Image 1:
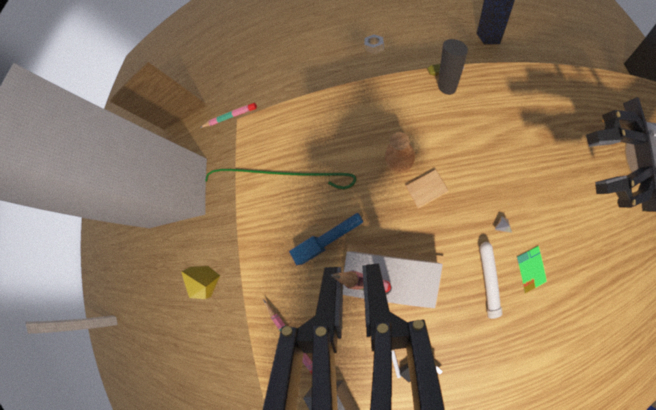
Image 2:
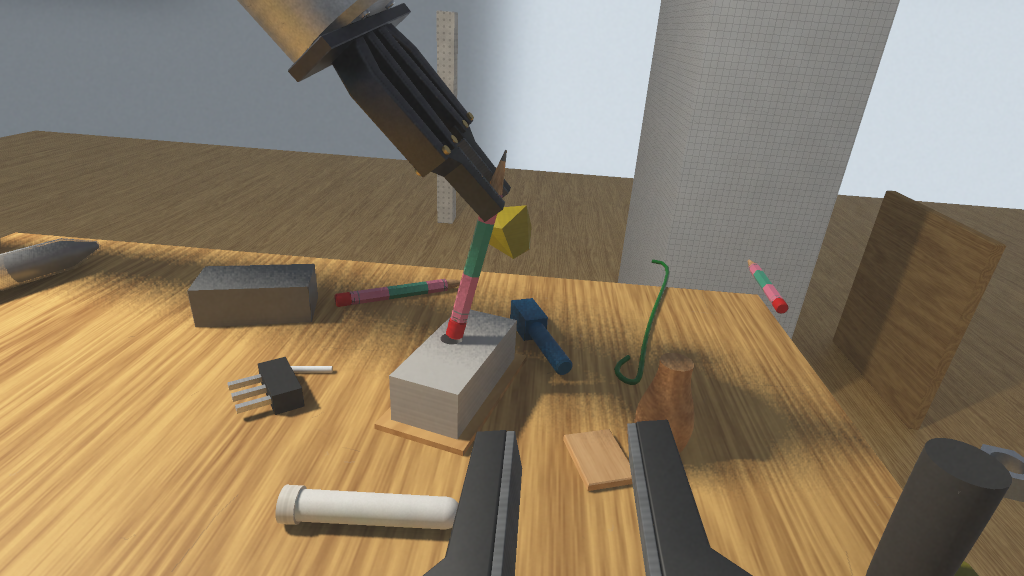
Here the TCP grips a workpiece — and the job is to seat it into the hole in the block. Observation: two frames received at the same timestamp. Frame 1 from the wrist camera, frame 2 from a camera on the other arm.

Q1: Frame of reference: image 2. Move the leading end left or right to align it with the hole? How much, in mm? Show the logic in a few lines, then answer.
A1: Leading end at (453, 336), hole at (451, 338)
Gap along the axis ≈ 2.5 mm
Pushed straight in, it lands at (453, 339)
Its miss has a component of 2.1 px right
Scale that way ≈ 1.68 px/mm
Offset = 2.1 / 1.68 = 1.2 mm
So: Left, 1.2 mm

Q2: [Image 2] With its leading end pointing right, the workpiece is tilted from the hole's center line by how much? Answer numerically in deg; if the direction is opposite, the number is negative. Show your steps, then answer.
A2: Leading end at (453, 336)
50 mm back along its center line: (475, 258)
If it were straight, that would be at (454, 258)
The difference has a component of 21.0 px right
At about 1.79 px/mm, that's 21.0 / 1.79 = 11.7 mm
Its back end leans asin(11.7 / 50) = 14° that way, so its leading end points left
So: -14

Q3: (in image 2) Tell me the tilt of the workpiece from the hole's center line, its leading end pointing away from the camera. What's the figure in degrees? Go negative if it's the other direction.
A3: -6
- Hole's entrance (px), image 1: (384, 287)
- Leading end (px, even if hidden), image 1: (385, 286)
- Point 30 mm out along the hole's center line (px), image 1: (382, 294)
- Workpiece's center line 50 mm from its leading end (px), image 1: (370, 283)
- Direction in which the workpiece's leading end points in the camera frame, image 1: [0.42, 0.34, 0.84]
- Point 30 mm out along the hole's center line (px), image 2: (452, 293)
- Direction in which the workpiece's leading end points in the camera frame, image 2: [-0.29, 0.91, 0.30]
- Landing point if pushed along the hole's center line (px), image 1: (385, 286)

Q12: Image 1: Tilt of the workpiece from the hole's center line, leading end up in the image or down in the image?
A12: Down

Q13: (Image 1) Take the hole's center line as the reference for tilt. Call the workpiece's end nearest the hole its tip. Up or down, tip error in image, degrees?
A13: Down 11°
